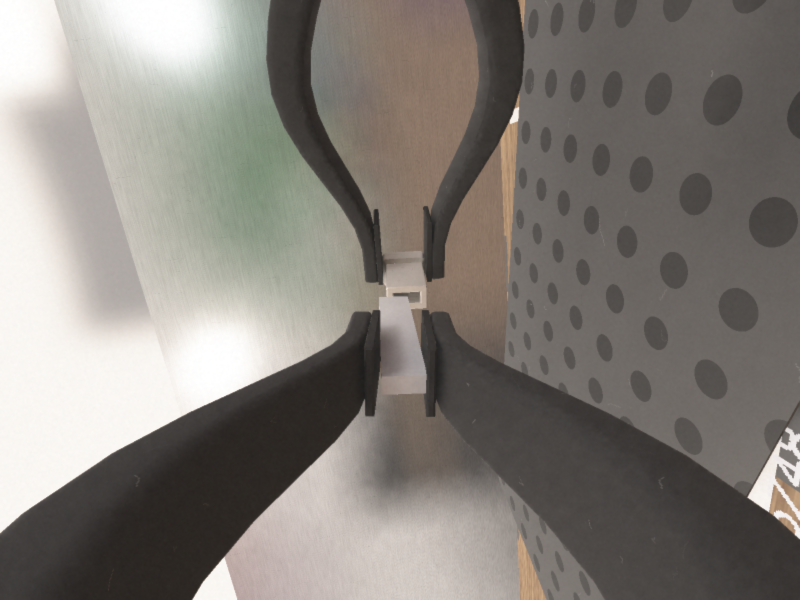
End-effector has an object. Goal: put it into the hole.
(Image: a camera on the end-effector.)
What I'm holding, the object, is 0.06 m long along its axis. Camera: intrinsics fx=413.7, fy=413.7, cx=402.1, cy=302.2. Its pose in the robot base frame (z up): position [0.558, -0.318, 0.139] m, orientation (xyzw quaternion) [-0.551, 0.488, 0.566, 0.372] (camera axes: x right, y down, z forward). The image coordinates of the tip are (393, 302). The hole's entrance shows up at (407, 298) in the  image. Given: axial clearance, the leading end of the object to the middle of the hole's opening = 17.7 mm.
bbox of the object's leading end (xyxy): [378, 296, 407, 309]
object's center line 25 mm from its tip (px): (396, 328)
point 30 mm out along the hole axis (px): (412, 340)
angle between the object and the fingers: 4°
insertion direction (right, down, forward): [-0.05, -0.51, 0.86]
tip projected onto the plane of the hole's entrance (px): (392, 280)
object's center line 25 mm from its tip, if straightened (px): (395, 343)
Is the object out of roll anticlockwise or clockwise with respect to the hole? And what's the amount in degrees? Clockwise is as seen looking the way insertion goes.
3° clockwise
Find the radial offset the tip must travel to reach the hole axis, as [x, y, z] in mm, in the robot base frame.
[-8.8, 1.9, -5.4]
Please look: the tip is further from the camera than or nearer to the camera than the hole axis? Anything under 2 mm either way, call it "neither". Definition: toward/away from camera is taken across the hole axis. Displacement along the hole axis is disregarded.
nearer
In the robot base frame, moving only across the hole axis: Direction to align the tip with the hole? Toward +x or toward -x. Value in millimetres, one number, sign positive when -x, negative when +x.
8.8
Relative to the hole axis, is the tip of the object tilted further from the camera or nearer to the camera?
further
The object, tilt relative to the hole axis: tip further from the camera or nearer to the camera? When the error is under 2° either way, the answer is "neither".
further
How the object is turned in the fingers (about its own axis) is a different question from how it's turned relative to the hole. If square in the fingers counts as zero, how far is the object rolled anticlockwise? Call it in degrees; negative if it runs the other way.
1
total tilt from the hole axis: 12°
